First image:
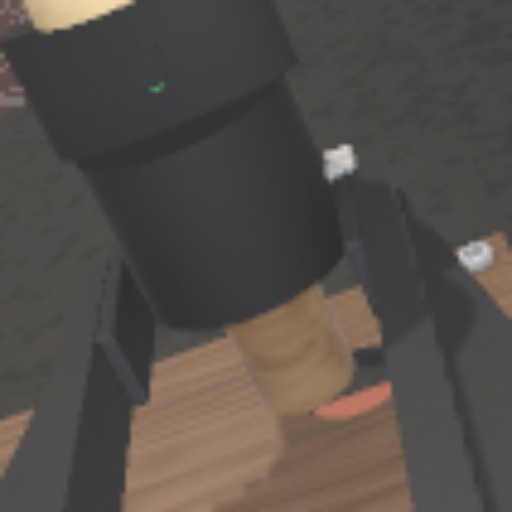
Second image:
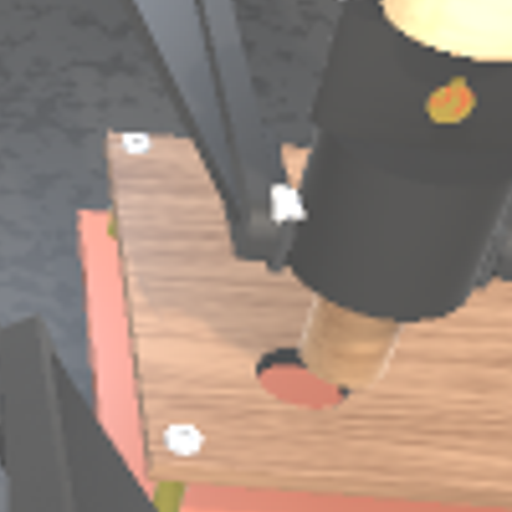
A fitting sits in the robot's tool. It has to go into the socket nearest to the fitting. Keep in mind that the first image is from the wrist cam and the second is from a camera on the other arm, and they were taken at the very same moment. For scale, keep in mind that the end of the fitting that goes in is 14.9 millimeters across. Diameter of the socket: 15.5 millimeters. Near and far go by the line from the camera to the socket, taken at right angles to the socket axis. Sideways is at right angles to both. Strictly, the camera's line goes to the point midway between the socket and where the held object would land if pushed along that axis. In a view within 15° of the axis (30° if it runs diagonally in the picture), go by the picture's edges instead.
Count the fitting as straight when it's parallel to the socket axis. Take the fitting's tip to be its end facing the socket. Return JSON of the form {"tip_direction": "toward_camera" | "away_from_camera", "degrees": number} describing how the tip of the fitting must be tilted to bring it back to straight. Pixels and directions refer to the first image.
{"tip_direction": "away_from_camera", "degrees": 3}
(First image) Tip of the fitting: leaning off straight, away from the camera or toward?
Toward
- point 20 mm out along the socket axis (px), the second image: x=332, y=283
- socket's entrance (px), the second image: x=303, y=377
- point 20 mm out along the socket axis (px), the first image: x=304, y=274
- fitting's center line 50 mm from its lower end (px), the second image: x=431, y=109
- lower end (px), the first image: x=308, y=384
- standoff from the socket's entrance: 3 mm
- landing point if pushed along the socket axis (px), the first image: x=317, y=400
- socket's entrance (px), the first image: x=354, y=381
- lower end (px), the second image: x=341, y=360
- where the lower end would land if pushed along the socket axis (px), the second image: x=336, y=375
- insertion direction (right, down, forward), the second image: [-0.07, 0.76, 0.65]
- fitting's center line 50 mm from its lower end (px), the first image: x=166, y=88
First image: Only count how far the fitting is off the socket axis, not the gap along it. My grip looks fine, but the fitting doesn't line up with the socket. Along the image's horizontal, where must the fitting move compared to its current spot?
To the right of it.
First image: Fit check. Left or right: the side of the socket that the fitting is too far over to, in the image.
Left
